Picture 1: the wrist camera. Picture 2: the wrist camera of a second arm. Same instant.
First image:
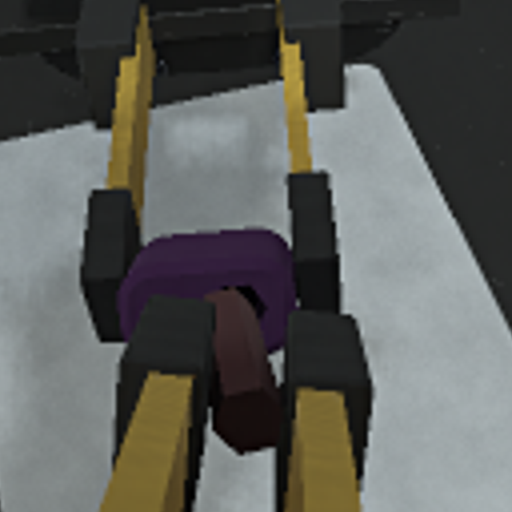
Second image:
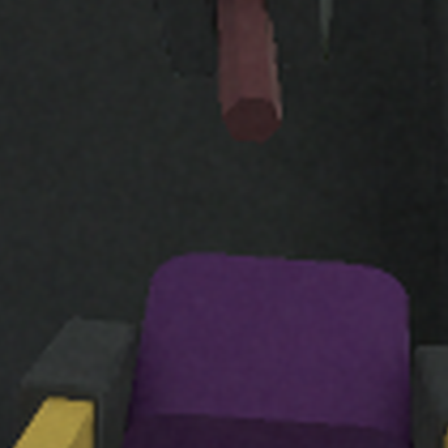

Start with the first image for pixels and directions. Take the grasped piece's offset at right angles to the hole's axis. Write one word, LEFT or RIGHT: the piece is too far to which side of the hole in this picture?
LEFT
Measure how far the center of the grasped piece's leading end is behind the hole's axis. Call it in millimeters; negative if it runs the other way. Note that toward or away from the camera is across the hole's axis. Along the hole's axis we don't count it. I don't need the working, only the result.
-7.0
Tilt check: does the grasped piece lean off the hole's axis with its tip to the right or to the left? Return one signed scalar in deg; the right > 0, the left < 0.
-7
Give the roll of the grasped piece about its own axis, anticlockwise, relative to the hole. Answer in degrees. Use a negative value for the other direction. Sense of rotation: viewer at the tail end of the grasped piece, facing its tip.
7
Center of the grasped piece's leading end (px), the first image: [225, 314]
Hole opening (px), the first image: [238, 309]
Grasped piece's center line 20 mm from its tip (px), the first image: [235, 357]
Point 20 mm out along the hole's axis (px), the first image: [234, 343]
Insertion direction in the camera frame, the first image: [-0.05, -0.11, 0.99]
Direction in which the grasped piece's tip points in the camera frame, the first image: [-0.17, -0.13, 0.98]
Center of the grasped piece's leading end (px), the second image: [252, 119]
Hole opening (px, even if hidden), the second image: [232, 295]
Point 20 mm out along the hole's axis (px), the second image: [244, 193]
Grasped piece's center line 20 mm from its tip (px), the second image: [246, 44]
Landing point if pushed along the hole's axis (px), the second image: [235, 255]
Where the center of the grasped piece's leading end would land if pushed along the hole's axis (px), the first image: [233, 271]
